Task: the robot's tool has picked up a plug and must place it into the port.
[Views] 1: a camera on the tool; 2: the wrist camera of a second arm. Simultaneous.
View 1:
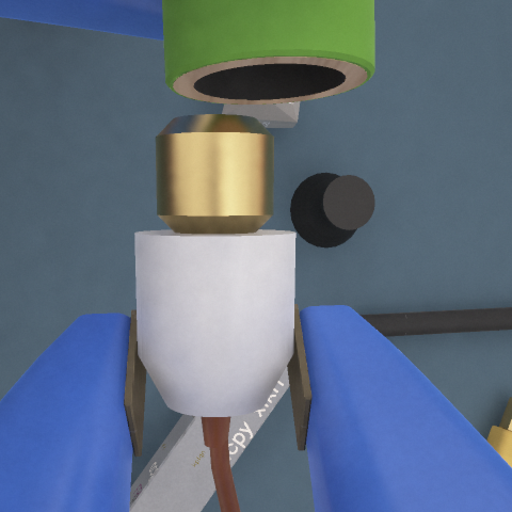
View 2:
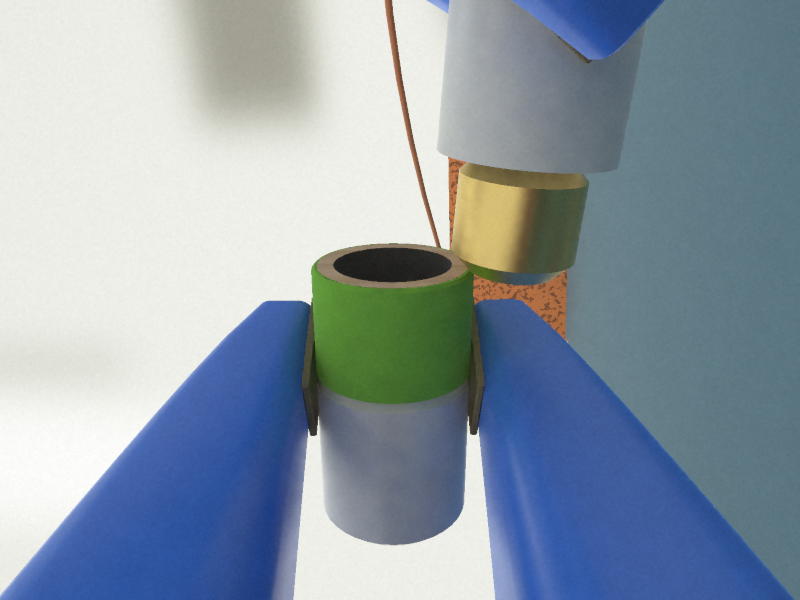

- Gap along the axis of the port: 1 mm
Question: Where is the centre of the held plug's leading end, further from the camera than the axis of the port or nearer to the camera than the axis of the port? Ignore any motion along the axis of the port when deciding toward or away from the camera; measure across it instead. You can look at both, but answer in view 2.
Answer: Nearer
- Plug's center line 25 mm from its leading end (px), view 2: [540, 53]
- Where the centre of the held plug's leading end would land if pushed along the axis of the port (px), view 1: [214, 112]
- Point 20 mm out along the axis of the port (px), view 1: [273, 276]
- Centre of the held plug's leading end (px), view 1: [214, 119]
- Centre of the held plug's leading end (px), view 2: [509, 270]
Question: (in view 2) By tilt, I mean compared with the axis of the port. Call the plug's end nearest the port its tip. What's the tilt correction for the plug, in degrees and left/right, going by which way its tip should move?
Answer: 4° right
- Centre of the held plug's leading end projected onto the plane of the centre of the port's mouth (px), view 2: [509, 276]
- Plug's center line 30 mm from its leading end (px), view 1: [215, 353]
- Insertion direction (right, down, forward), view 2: [0.00, 0.94, 0.35]
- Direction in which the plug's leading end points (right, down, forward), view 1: [0.00, -0.98, -0.18]
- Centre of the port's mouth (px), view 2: [392, 263]
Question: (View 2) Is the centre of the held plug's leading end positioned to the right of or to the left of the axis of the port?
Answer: Right
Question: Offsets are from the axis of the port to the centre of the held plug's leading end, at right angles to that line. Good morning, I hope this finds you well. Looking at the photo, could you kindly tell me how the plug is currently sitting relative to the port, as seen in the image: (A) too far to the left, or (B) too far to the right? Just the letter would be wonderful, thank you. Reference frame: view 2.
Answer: B
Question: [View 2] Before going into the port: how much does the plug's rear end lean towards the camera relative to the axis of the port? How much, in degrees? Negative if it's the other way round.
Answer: 1
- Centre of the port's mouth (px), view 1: [269, 83]
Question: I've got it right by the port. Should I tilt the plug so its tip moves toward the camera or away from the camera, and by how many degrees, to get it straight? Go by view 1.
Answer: Tip away from the camera, 4°
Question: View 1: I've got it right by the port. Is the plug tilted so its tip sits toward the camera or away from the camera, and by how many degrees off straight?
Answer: Tip toward the camera, 4°
